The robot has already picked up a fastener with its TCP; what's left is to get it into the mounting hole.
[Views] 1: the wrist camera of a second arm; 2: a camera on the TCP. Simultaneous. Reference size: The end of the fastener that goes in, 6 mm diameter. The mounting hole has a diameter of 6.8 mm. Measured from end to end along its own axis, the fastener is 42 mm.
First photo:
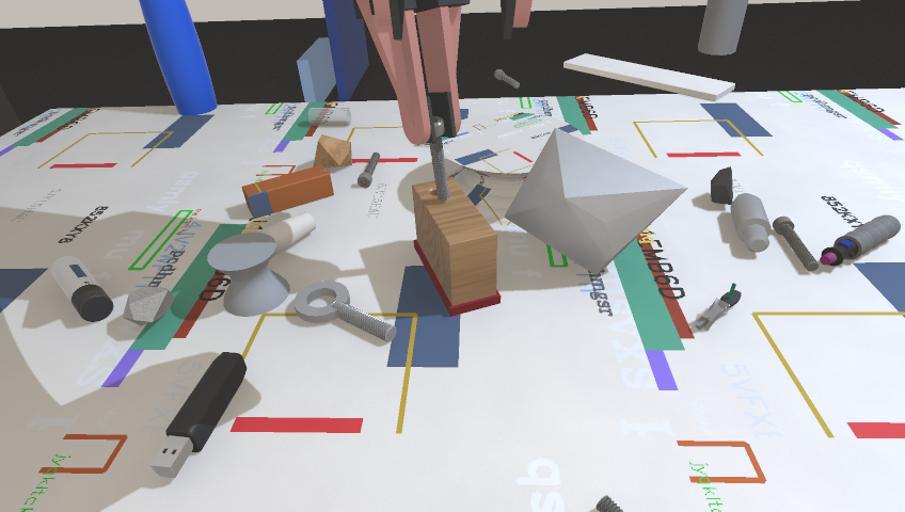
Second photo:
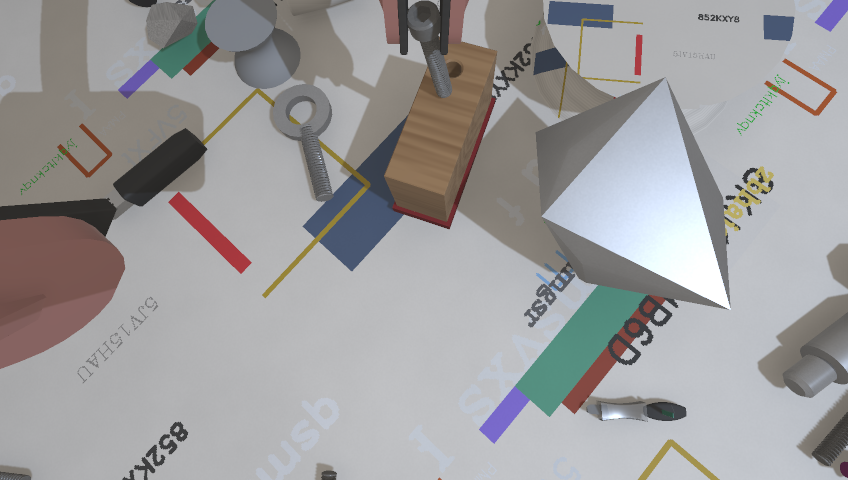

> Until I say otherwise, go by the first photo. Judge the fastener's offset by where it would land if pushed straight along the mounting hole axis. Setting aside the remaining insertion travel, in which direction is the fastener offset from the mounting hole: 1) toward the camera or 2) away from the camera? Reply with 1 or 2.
1
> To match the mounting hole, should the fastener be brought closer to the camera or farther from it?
Farther
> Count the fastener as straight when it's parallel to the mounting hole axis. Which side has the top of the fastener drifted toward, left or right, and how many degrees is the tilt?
Left, 4.1°
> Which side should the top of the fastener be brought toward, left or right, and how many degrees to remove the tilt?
Right, 4.1°
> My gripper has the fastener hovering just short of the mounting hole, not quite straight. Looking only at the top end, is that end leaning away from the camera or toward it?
Toward the camera.
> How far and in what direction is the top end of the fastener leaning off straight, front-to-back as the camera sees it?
5.6° toward the camera
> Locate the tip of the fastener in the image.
[443, 197]
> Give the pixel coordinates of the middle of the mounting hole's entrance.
[435, 191]
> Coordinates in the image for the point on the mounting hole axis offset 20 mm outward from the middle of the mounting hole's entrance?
[433, 155]
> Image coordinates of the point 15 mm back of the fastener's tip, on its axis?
[439, 171]
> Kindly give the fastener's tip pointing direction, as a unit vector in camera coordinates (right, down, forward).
[0.10, 0.74, 0.66]
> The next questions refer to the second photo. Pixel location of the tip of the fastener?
[444, 90]
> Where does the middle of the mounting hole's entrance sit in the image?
[452, 68]
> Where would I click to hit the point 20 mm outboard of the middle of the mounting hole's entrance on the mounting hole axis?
[451, 32]
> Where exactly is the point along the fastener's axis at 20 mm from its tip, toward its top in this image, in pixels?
[435, 59]
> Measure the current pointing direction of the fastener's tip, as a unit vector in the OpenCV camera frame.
[0.19, 0.19, 0.96]
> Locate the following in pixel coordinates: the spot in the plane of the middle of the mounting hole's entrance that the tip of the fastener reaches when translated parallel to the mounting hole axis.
[444, 93]
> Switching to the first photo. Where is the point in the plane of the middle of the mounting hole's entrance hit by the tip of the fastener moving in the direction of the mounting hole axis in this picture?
[443, 201]
